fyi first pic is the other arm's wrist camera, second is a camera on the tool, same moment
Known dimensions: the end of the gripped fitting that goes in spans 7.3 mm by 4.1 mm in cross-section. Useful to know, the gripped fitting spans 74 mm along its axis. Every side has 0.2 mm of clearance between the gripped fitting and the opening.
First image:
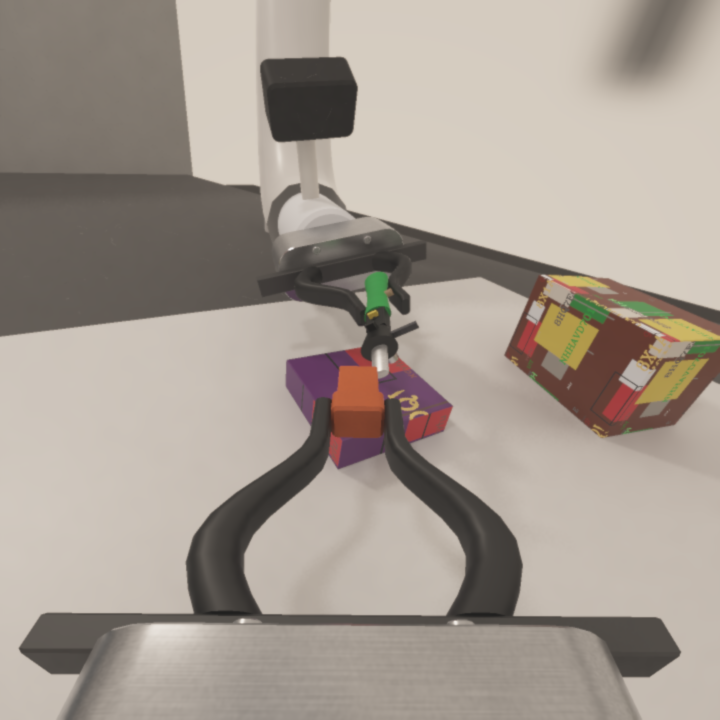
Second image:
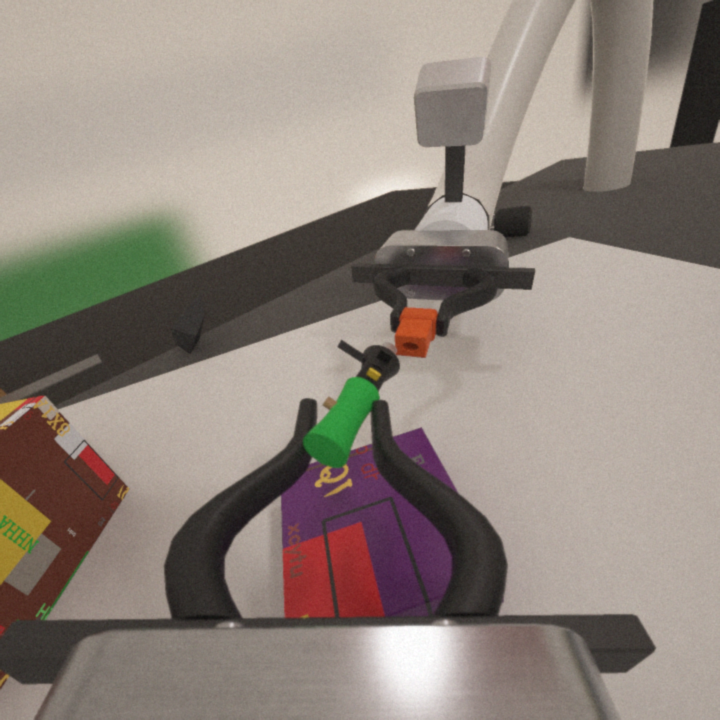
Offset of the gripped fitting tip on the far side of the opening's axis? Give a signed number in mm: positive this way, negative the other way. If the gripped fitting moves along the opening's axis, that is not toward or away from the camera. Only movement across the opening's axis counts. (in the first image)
+0.3
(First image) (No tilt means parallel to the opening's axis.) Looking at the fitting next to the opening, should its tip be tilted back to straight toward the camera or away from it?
Its tip should be tilted back toward the camera.
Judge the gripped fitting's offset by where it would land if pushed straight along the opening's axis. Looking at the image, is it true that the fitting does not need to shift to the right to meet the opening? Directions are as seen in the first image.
Yes
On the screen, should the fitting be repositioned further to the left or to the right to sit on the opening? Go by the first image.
It should be repositioned further to the left.
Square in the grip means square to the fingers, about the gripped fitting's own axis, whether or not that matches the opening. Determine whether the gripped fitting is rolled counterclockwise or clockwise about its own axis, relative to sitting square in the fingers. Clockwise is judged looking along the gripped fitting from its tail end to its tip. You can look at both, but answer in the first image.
Clockwise
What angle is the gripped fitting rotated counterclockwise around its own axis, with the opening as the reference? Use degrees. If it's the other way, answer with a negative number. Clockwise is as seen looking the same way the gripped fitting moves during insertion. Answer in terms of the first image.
-30
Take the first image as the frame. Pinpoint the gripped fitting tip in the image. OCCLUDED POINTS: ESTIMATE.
[380, 374]
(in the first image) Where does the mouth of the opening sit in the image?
[358, 377]
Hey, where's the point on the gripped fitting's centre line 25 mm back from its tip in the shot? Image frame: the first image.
[378, 335]
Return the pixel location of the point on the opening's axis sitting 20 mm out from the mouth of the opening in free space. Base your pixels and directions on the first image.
[358, 350]
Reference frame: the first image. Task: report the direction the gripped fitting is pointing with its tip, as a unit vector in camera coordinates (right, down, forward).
[0.00, 0.68, -0.73]
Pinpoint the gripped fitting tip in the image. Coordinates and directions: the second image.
[390, 347]
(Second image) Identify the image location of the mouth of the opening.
[410, 346]
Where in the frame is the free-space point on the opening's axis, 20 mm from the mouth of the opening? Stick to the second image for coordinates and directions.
[400, 372]
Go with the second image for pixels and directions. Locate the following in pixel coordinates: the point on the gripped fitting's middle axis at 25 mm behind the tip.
[374, 371]
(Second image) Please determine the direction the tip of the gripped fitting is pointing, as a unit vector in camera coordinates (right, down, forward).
[0.31, -0.44, 0.84]
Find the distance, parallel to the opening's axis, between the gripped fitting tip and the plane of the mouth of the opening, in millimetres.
2.1 mm
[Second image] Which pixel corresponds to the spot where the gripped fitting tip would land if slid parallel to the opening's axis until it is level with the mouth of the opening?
[391, 344]
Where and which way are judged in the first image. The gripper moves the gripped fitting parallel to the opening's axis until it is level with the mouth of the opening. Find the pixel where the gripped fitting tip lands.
[380, 377]
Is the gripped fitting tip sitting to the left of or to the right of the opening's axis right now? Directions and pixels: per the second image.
Left
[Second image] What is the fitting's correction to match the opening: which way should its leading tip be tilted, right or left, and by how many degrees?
Left, 3 degrees
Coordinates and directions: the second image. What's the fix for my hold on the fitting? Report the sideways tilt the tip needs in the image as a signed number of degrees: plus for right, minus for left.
-3°
